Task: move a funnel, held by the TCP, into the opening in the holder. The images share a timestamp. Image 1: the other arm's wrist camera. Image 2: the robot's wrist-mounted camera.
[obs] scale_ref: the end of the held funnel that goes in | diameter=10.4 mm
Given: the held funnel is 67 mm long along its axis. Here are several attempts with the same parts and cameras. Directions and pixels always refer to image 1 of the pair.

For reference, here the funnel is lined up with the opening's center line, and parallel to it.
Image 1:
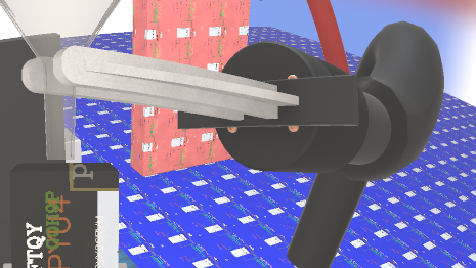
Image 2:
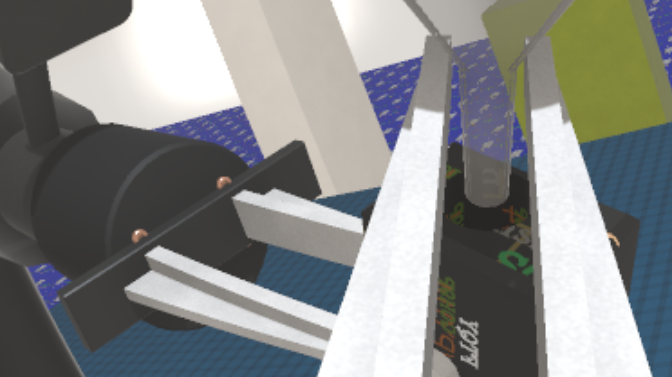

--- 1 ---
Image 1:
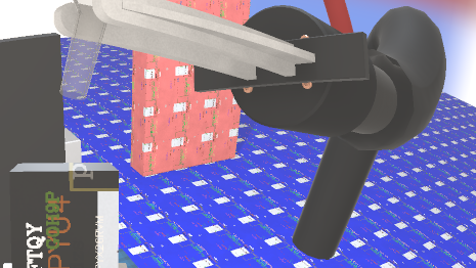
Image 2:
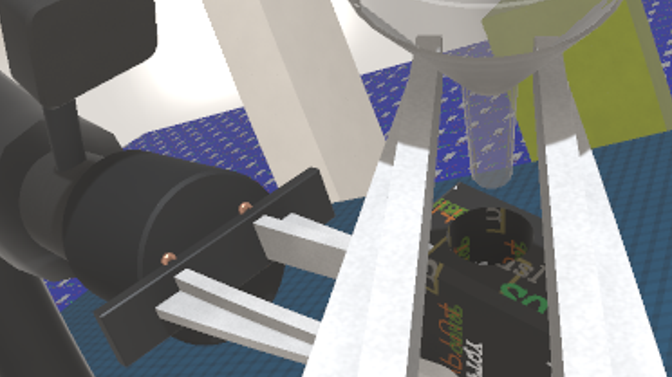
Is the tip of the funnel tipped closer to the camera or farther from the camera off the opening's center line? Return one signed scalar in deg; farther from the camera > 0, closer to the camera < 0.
-9

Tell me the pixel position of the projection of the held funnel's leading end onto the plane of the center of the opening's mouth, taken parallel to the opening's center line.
(73, 163)

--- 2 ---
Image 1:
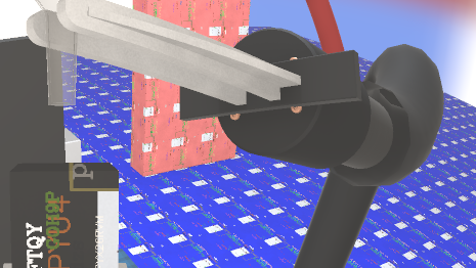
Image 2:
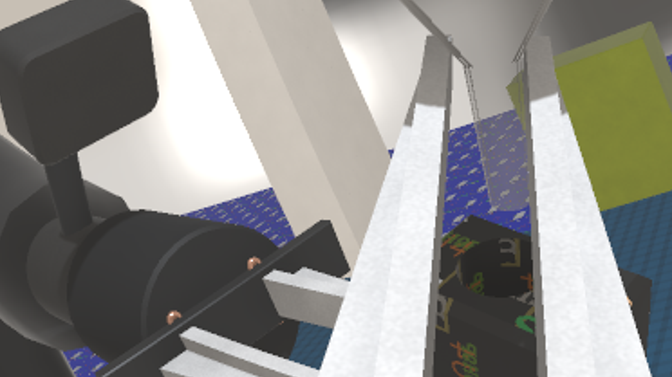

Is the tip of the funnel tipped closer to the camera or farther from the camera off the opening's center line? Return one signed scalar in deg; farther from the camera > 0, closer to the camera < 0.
5

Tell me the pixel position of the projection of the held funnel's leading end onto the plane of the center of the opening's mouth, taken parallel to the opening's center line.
(62, 163)

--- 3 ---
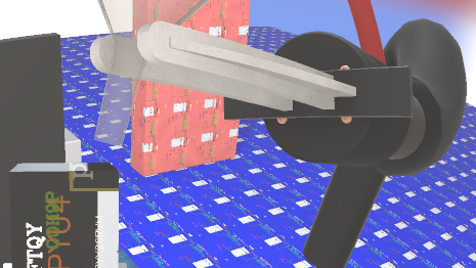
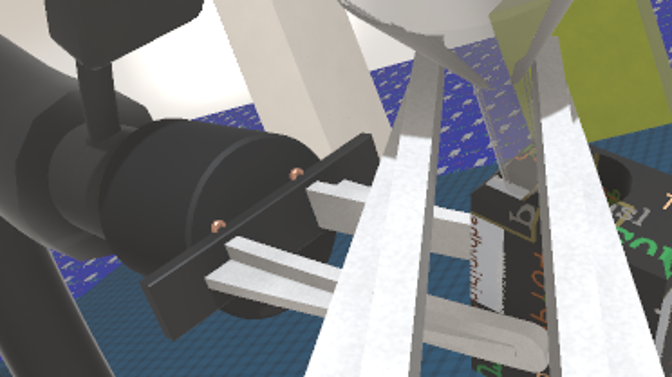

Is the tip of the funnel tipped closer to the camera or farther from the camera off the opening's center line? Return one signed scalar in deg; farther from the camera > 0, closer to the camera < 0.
3

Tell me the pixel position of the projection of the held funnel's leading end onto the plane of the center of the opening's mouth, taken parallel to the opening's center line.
(107, 162)

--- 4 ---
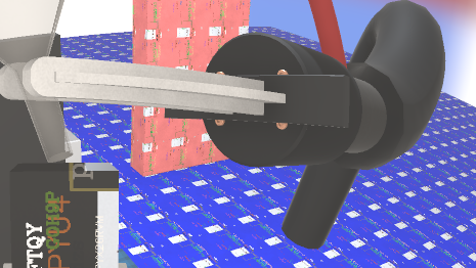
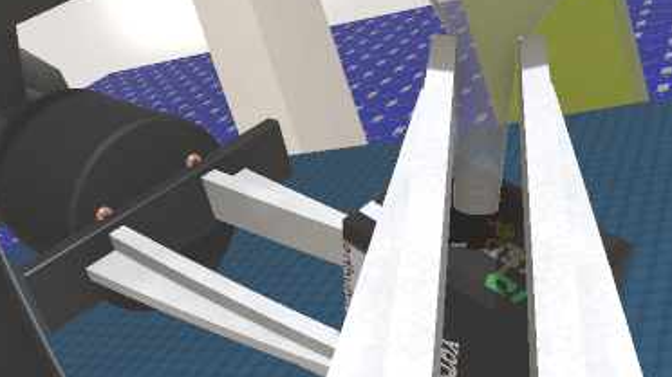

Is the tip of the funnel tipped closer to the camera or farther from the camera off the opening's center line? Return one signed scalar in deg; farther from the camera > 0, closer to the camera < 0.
13

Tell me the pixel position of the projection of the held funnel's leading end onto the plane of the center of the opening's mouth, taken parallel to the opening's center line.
(60, 163)

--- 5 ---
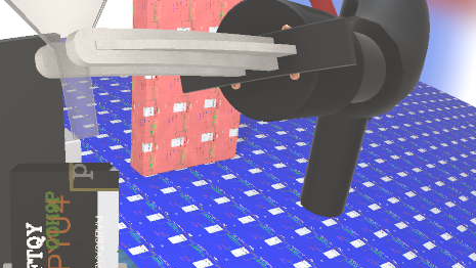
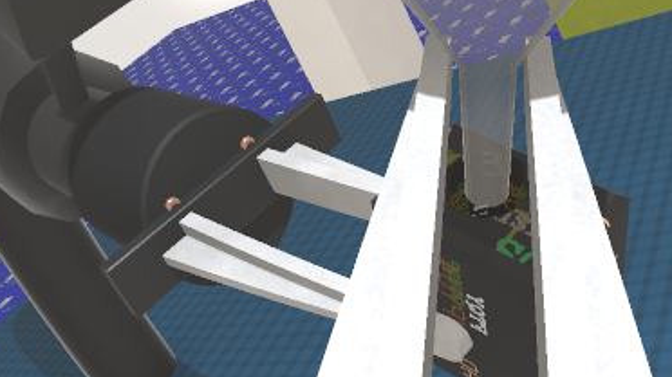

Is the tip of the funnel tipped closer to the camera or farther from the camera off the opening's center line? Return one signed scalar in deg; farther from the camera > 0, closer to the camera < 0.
2

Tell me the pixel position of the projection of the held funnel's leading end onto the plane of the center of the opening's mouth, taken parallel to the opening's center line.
(86, 163)
